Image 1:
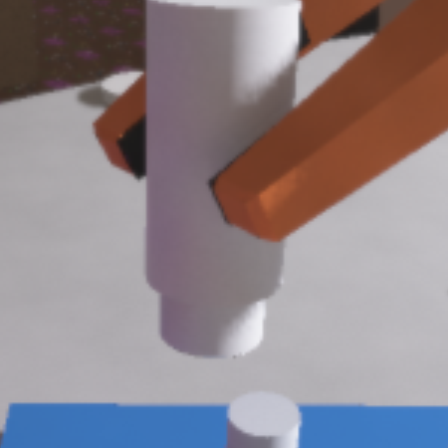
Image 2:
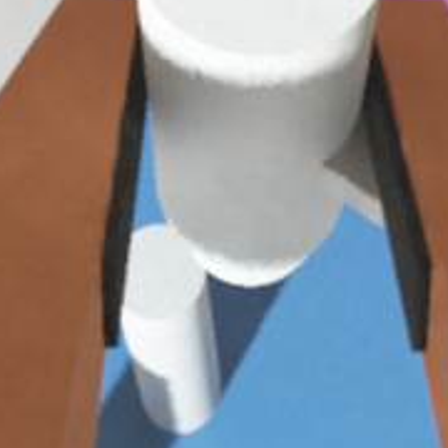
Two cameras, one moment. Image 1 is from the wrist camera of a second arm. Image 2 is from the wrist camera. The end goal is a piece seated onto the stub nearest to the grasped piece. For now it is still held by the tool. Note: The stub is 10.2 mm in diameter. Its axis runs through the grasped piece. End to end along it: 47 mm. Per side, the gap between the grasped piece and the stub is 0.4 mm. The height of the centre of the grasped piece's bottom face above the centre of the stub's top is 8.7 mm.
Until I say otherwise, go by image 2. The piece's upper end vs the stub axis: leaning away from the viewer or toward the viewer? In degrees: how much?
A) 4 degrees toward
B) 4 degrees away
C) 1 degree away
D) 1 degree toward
A
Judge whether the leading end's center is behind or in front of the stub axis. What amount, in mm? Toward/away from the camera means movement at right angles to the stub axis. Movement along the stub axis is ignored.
behind, 1 mm
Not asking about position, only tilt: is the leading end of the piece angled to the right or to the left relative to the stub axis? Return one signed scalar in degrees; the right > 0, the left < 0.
-2
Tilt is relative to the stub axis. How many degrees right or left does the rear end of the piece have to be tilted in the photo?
2° left.
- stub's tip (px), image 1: (264, 413)
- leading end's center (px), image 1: (210, 333)
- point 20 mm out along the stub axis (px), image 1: (274, 290)
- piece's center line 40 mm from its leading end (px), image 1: (221, 50)
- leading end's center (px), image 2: (249, 212)
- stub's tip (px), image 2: (158, 271)
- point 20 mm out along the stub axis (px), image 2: (140, 178)
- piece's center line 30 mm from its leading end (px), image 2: (255, 62)
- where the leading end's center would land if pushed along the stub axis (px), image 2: (251, 250)
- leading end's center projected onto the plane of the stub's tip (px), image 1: (208, 383)
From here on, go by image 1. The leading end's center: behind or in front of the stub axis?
behind
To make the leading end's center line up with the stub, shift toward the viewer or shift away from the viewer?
toward
